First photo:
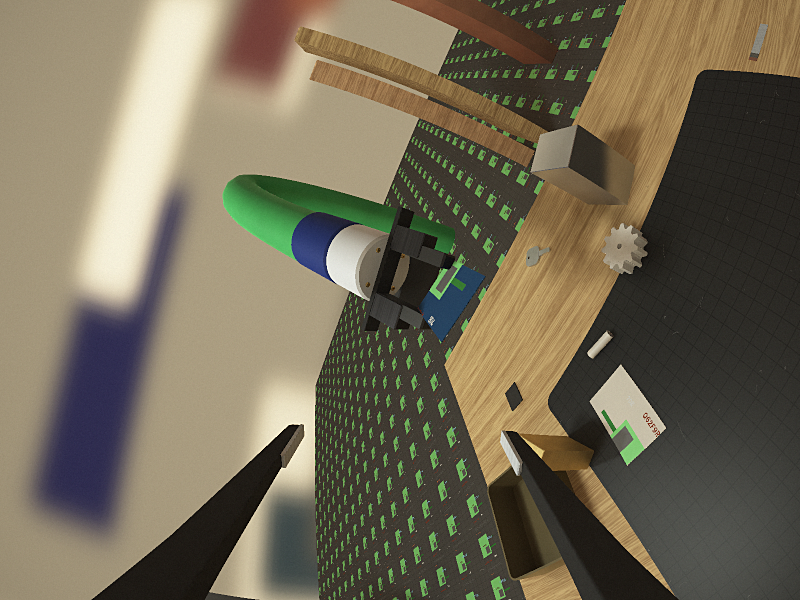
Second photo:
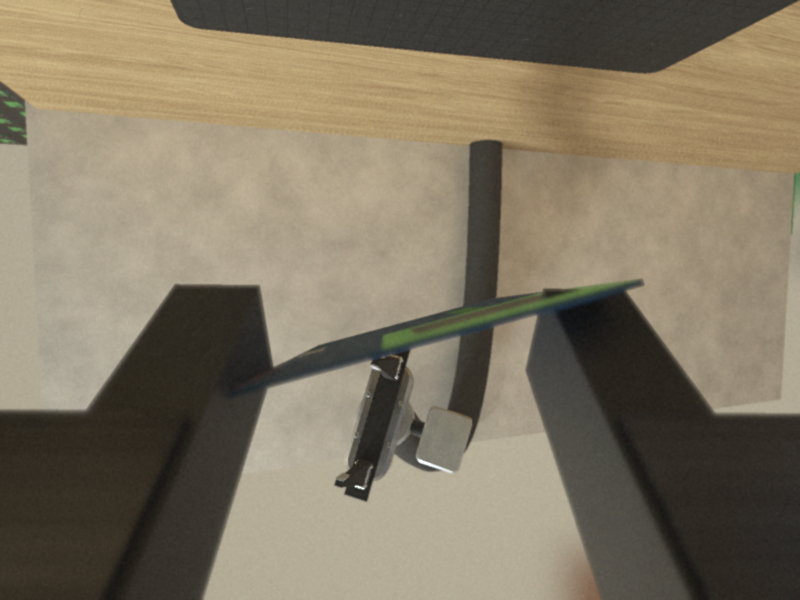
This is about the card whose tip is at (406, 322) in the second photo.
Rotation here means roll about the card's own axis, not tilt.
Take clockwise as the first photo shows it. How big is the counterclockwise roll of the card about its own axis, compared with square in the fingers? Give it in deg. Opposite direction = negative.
-16
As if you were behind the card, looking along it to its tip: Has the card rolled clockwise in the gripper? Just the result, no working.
no
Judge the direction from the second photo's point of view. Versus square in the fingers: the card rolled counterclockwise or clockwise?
counterclockwise
